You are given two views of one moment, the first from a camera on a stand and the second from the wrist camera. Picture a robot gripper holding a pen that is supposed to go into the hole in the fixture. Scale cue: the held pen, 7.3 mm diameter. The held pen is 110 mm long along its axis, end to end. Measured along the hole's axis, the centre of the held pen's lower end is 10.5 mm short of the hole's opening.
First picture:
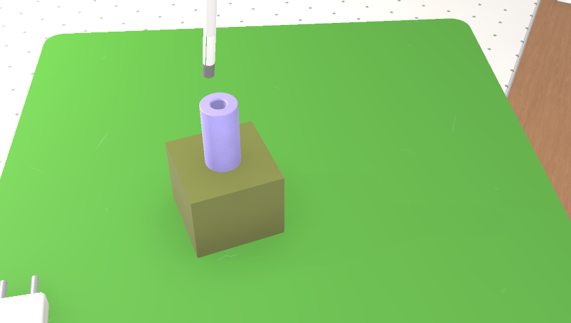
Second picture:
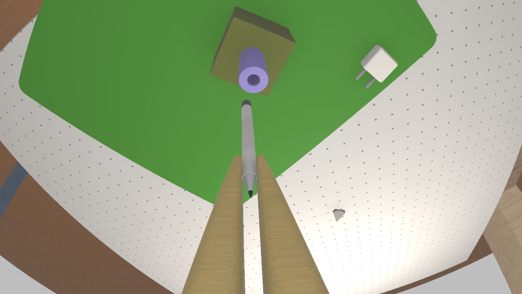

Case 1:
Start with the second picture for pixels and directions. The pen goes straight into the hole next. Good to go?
No. Swing the pen's back end 8 degrees away from the viewer, pivoting on its leading end. Move the pen 6.3 mm to the right and 14.8 mm toward the viewer. Then slide it straight in.
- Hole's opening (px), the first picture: [218, 103]
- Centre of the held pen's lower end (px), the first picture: [208, 75]
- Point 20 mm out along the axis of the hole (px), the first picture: [216, 76]
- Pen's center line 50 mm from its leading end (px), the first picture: [210, 8]
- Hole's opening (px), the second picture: [253, 80]
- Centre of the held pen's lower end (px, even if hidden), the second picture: [246, 103]
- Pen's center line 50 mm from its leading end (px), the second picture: [247, 133]
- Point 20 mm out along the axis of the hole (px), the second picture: [254, 92]
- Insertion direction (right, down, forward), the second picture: [-0.05, -0.63, 0.77]
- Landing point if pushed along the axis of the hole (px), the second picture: [246, 96]
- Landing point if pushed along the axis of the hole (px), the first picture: [209, 89]
